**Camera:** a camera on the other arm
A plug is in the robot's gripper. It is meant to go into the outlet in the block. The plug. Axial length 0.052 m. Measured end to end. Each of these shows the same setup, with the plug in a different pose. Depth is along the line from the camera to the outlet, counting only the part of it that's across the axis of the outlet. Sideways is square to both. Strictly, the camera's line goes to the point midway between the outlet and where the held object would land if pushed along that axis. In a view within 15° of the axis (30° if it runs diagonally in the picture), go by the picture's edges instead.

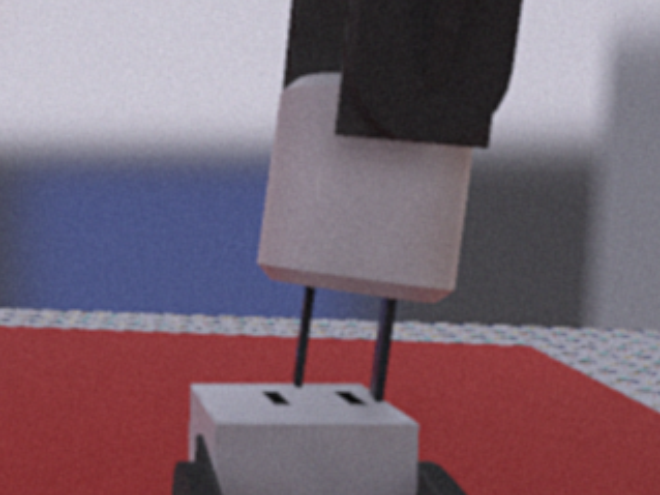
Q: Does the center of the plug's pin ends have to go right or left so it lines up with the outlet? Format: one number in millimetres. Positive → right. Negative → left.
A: -3.7
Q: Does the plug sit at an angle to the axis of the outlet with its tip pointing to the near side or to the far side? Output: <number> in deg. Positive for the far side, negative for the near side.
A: -6
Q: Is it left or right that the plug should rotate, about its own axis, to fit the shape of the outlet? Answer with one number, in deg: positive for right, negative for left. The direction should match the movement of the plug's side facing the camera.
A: 16
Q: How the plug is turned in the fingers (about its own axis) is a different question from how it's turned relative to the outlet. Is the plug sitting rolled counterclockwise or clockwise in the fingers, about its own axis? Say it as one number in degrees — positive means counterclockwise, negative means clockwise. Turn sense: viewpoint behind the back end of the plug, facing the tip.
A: -17

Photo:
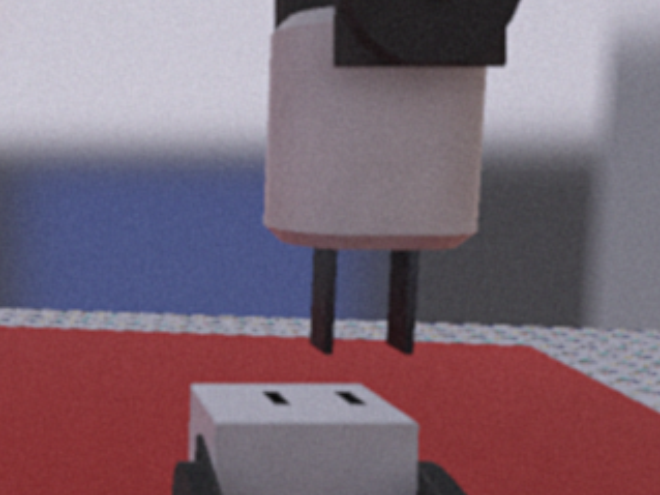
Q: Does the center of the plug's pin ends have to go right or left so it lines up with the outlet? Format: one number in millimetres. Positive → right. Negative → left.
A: -7.2
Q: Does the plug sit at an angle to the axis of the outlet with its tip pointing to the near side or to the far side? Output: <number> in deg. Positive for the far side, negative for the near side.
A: 2
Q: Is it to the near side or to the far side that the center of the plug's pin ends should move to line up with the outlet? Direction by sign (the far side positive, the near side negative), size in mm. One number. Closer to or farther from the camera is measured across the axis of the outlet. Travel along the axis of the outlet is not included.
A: 5.3
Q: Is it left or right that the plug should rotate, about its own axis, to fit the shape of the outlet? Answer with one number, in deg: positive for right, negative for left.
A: -1
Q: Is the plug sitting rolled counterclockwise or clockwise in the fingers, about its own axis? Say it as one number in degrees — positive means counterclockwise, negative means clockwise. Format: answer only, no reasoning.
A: 1

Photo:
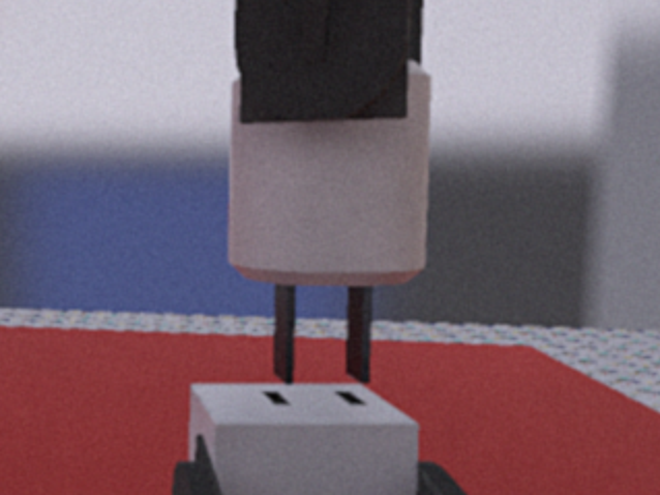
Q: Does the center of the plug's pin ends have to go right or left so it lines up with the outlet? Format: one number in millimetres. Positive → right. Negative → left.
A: -1.1
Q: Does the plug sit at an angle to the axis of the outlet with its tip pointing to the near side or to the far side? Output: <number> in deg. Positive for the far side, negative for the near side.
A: 0
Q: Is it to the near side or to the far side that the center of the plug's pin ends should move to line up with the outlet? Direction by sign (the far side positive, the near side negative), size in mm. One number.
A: 1.1
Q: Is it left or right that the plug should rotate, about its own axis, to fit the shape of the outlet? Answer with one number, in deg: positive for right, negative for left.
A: -1
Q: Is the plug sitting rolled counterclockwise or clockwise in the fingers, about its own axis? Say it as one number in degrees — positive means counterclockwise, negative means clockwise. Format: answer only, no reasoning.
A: 31

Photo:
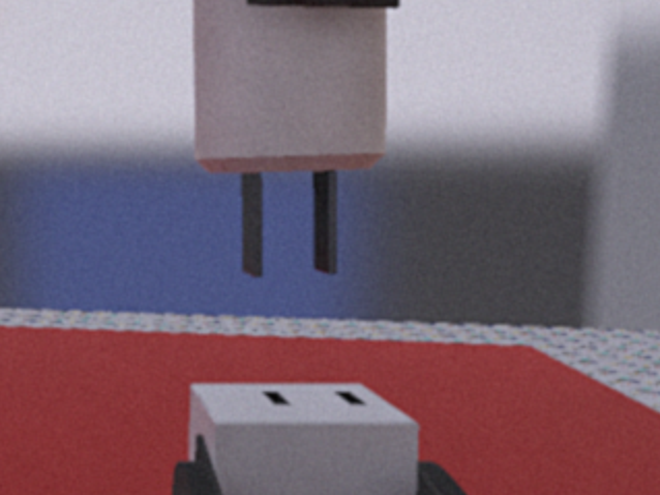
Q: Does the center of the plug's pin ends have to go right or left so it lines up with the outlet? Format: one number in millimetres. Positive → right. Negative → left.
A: 4.3
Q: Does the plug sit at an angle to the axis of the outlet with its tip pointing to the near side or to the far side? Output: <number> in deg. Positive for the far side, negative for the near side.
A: 1
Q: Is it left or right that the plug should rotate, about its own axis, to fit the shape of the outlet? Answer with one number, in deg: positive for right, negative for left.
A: -3

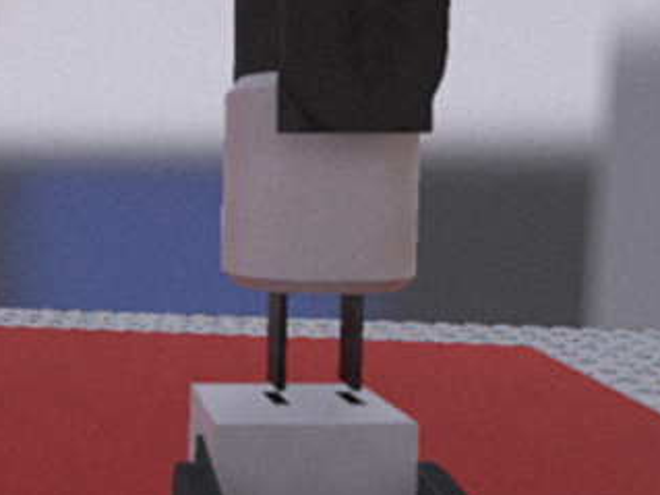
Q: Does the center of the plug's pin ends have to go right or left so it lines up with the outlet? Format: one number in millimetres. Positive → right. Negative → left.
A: 0.0
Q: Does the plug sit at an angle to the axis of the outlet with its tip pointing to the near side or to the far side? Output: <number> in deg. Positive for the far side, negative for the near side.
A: 0
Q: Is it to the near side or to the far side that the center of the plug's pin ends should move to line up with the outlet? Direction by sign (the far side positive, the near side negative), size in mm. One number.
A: 0.0
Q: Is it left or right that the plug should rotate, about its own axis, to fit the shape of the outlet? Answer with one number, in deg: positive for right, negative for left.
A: 0
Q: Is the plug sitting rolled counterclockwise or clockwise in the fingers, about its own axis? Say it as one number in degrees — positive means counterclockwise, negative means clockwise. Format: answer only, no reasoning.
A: 0

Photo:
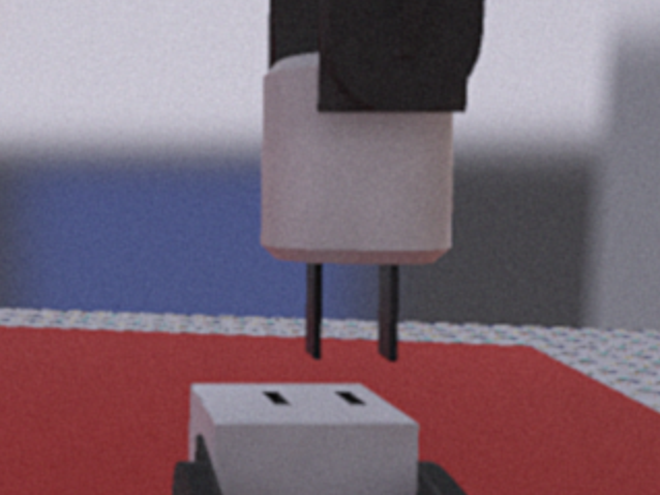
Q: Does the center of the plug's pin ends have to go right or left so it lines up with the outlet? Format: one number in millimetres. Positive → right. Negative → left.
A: -5.9
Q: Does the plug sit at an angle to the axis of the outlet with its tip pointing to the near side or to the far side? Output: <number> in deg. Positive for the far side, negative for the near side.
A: -1
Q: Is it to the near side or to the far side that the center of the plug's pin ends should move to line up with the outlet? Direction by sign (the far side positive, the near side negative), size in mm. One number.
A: -7.7
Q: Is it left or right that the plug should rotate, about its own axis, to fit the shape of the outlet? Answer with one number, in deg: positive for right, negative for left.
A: 7
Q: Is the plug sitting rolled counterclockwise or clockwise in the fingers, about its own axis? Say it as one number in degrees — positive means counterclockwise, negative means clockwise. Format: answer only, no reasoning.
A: -7

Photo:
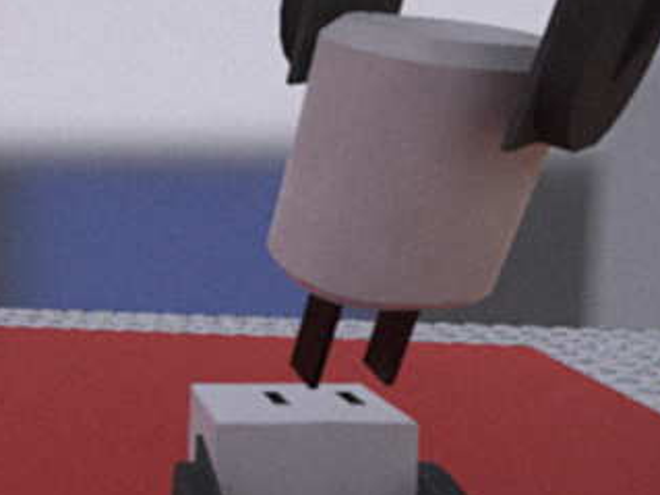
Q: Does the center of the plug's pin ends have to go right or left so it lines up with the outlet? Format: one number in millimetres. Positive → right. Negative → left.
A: -4.1
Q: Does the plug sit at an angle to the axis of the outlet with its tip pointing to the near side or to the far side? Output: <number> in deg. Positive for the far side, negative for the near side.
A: 18
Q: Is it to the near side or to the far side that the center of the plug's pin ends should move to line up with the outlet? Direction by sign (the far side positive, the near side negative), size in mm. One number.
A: 12.8
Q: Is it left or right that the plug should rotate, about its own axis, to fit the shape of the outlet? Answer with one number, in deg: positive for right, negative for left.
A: -12
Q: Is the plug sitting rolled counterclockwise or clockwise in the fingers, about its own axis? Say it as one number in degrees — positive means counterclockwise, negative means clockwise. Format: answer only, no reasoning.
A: -27
